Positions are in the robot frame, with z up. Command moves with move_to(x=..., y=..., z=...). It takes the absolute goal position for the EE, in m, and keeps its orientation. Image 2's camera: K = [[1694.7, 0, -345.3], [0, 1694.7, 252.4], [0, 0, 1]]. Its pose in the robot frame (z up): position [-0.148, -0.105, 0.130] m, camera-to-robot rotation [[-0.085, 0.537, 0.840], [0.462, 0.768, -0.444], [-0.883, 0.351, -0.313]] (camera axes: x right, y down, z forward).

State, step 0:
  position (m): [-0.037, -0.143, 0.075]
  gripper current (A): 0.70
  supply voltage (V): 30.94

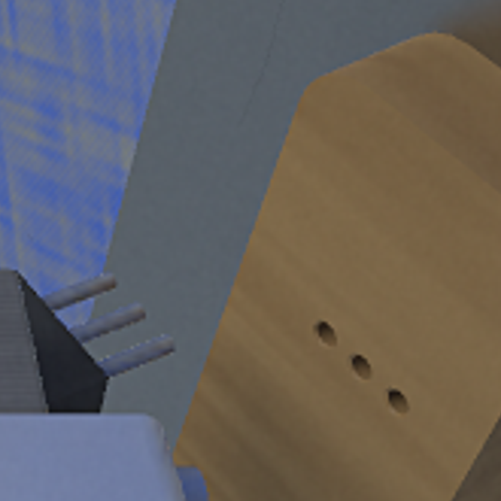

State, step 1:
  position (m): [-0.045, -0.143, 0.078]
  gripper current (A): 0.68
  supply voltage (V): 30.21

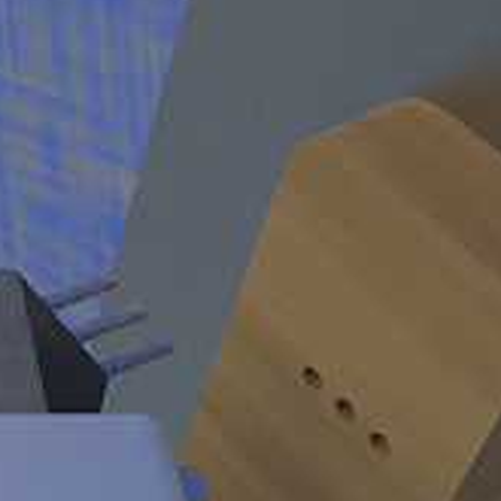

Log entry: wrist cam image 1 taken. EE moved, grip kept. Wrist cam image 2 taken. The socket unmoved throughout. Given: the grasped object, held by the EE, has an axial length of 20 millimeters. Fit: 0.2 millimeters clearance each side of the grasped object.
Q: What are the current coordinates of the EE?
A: [-0.045, -0.143, 0.078]

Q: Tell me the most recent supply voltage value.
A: 30.21 V
